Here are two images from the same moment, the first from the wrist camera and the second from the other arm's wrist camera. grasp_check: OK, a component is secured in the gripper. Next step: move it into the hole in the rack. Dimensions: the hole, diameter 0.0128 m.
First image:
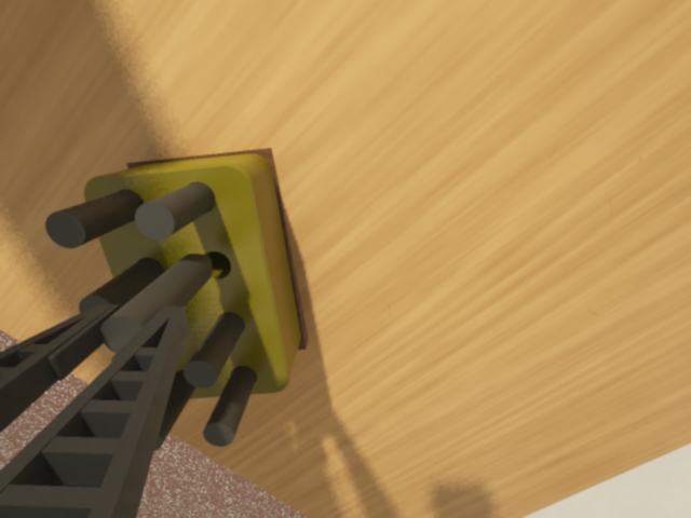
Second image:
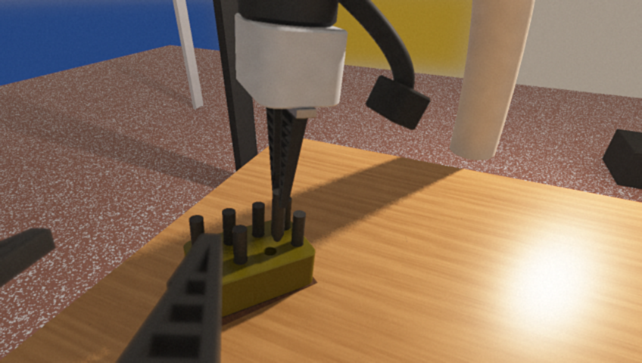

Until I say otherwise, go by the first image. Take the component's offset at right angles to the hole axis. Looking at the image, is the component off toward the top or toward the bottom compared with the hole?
It's off toward the top of the image.
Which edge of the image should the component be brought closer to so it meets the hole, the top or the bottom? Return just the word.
bottom
